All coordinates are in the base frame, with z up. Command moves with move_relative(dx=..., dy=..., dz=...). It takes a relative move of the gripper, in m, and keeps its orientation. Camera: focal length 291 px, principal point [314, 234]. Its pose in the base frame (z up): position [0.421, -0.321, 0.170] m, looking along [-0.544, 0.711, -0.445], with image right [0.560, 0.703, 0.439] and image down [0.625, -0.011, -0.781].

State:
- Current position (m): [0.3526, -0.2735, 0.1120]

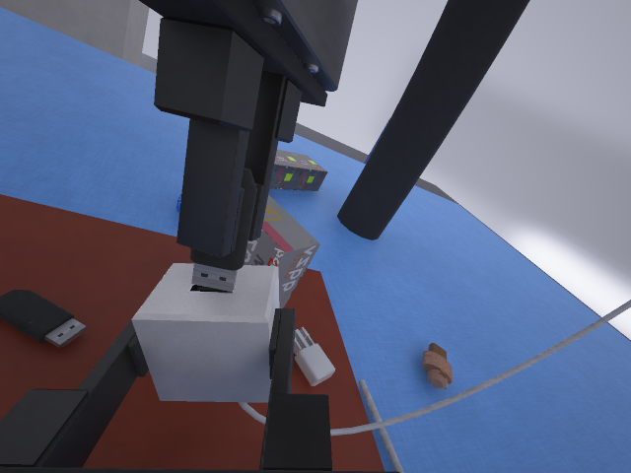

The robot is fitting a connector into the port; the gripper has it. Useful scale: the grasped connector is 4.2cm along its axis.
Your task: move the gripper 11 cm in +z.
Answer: move_relative(dx=0.0000, dy=0.0000, dz=0.1100)
